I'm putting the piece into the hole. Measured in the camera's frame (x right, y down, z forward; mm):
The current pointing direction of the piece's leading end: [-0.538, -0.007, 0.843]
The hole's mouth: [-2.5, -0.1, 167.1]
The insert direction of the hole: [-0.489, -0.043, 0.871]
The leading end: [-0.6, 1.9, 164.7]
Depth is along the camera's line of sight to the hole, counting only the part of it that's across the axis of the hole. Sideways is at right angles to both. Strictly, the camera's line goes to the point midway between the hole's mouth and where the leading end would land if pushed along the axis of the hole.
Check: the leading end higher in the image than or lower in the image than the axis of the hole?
lower

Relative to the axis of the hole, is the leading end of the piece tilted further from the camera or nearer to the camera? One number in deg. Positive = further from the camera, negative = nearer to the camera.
-3

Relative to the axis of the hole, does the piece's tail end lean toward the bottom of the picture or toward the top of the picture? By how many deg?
2 degrees up
